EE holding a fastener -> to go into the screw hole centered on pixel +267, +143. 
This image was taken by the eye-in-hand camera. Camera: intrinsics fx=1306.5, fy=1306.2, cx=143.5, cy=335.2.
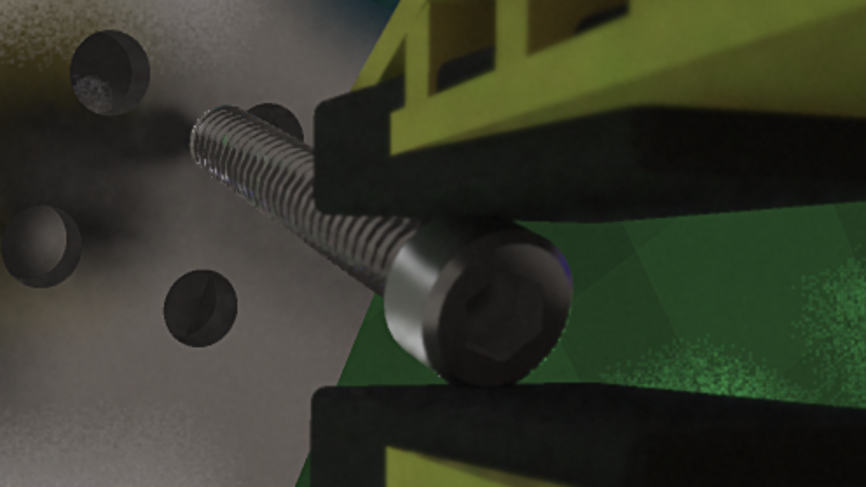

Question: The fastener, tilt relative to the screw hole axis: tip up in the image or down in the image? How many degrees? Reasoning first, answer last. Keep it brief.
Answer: Tip at (222, 139)
30 mm back along its center line: (398, 249)
If it were straight, that would be at (405, 165)
The difference has a component of 85.3 px down in the image
At about 16.55 px/mm, that's 85.3 / 16.55 = 5.2 mm
Its back end leans asin(5.2 / 30) = 10° that way, so its tip points up in the image
Answer: up, 10°
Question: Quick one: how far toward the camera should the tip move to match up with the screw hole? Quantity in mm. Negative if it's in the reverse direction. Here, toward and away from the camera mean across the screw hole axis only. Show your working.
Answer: Tip at (222, 139), screw hole at (267, 143)
Gap along the axis ≈ 6.3 mm
Pushed straight in, it lands at (195, 135)
Its miss has a component of 72.7 px toward the camera
Scale that way ≈ 10.65 px/mm
Offset = 72.7 / 10.65 = 6.8 mm
Answer: -6.8
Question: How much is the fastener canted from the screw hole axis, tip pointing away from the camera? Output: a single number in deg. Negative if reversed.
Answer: -1
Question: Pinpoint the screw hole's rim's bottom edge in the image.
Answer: (261, 183)
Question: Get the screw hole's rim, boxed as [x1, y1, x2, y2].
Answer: [230, 103, 304, 183]
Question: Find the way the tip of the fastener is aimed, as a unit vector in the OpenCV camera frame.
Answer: [-0.31, -0.36, 0.88]
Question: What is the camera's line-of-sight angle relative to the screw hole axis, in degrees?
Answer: 24°
